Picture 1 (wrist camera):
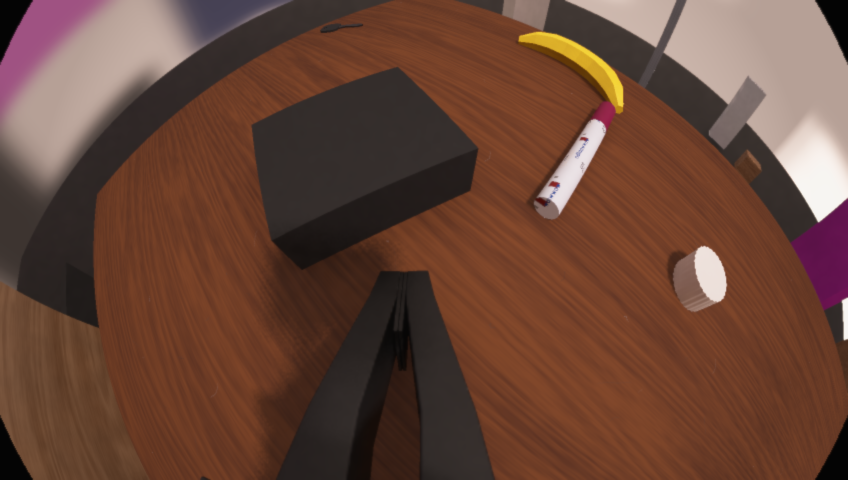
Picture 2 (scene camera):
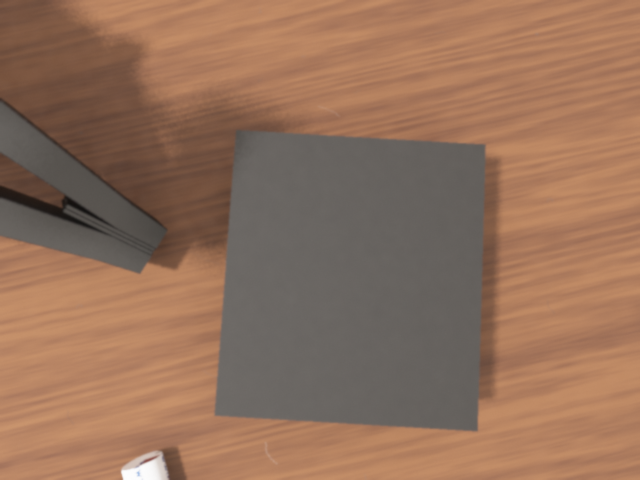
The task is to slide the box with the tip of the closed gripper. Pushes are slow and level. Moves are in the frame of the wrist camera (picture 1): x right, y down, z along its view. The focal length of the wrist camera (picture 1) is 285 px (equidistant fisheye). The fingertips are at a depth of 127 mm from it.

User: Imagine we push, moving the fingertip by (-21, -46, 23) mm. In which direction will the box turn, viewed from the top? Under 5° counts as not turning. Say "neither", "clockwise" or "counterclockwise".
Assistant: neither

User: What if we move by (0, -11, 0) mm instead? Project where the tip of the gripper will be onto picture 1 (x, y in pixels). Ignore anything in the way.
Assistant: (405, 268)

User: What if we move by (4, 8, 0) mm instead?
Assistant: (414, 309)

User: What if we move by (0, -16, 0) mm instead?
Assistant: (405, 256)

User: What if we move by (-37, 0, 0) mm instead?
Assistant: (328, 290)
